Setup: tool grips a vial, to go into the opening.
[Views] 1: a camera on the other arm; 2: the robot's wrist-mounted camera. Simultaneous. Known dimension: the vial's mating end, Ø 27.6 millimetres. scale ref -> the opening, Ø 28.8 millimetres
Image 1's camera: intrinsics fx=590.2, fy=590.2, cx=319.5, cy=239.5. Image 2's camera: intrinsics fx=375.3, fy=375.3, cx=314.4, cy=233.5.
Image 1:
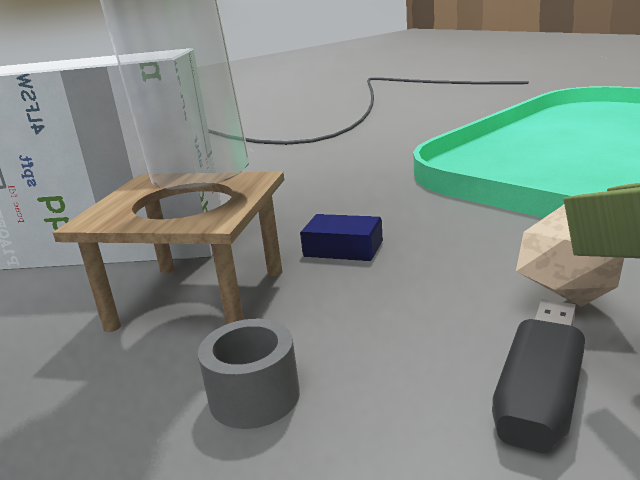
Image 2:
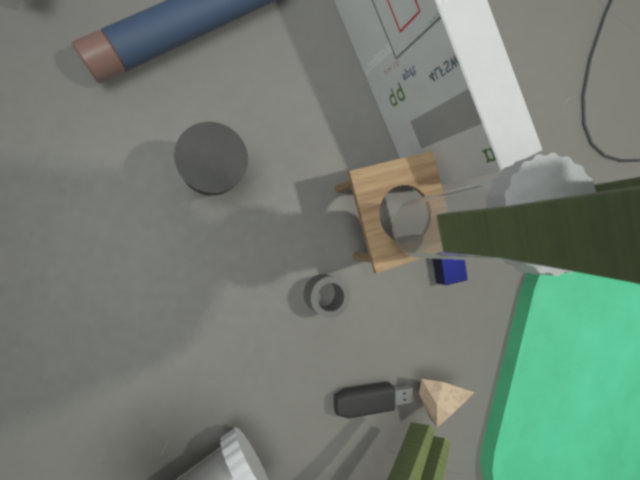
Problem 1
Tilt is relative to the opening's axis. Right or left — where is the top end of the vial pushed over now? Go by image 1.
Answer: It is pushed over to the left.
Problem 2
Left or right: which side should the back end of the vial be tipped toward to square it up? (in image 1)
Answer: Right
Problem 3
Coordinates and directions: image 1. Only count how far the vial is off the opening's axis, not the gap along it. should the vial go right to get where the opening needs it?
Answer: no
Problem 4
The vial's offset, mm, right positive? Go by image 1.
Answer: 6 mm
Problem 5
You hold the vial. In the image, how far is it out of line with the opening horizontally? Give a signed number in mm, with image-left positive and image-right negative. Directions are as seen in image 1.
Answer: -6 mm
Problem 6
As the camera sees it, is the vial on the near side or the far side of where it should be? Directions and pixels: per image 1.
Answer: the near side
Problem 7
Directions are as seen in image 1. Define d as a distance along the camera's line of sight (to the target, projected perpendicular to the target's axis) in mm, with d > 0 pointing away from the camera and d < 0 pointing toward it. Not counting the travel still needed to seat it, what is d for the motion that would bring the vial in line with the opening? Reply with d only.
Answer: 4
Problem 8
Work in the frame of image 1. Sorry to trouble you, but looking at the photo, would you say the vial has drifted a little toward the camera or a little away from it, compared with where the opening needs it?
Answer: toward
